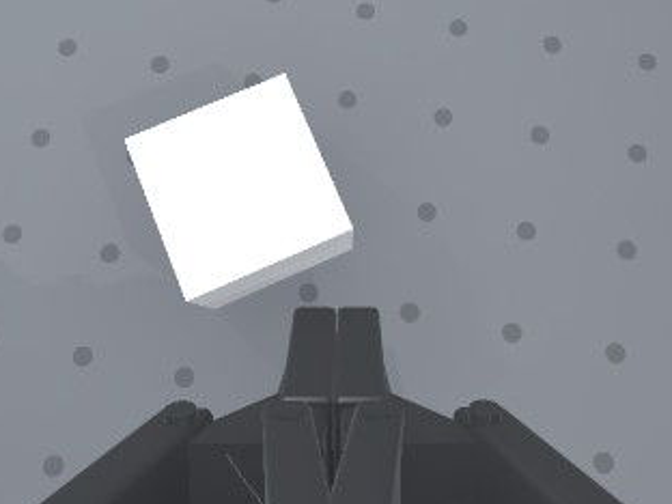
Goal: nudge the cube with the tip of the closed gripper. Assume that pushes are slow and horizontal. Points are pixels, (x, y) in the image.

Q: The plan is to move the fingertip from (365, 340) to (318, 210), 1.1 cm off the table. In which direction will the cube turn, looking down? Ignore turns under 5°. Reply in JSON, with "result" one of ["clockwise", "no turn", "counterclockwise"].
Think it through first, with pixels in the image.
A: In the image, it goes mostly up.
The center of mass is at (247, 198). Projected to the push's height, it's at (250, 202).
The push's line passes right of the center of mass.
Pushing up, right of the center of mass, turns it counterclockwise.
Answer: {"result": "counterclockwise"}
